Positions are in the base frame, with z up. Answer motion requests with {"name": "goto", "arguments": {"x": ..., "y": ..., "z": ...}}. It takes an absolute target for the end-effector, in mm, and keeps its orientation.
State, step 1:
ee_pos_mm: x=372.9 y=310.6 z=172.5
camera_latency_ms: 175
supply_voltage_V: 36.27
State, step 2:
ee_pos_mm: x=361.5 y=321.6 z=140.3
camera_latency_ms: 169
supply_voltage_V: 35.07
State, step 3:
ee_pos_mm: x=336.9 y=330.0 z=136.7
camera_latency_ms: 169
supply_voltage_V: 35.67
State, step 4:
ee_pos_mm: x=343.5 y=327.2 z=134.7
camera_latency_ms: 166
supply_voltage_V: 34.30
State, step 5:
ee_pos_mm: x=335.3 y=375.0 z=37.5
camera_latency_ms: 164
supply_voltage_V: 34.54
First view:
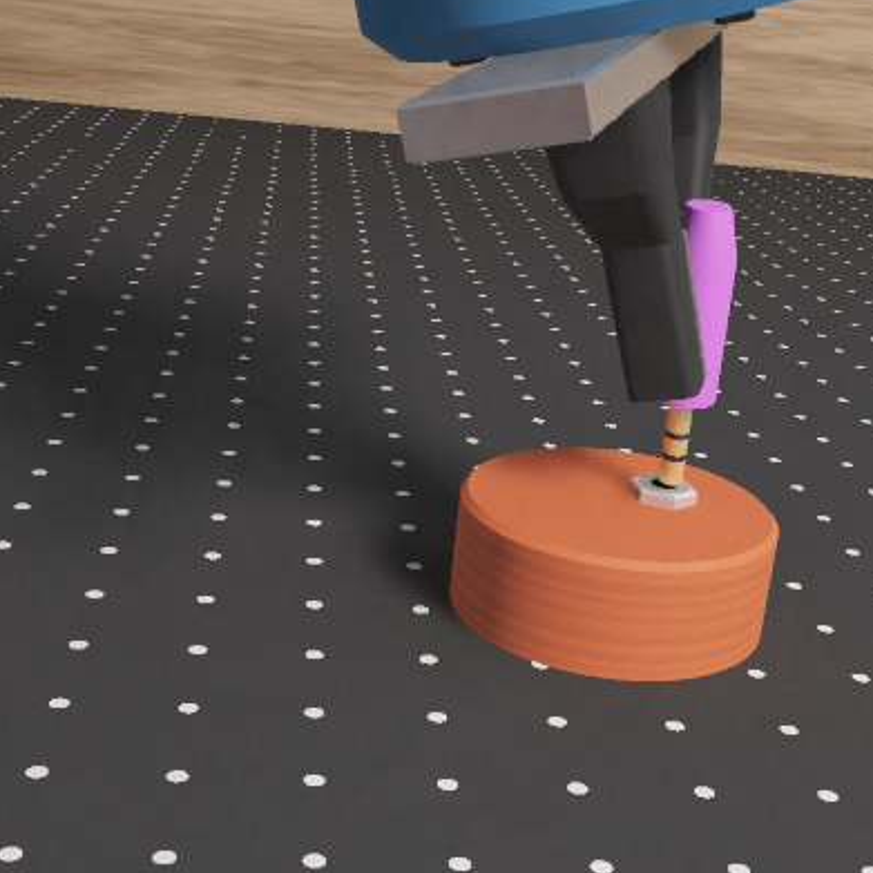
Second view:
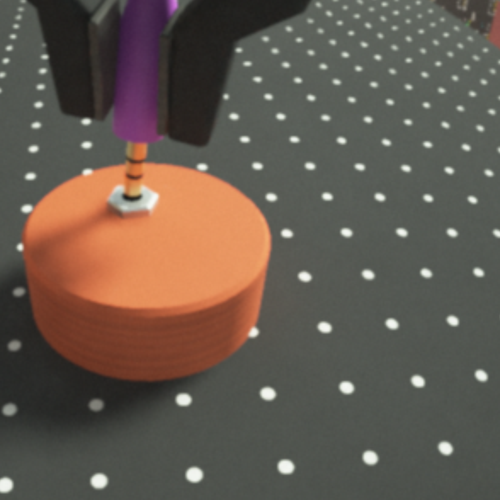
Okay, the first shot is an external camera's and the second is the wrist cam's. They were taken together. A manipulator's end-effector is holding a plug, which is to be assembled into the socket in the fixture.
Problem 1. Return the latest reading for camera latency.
164 ms
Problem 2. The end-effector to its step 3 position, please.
{"name": "goto", "arguments": {"x": 336.9, "y": 330.0, "z": 136.7}}
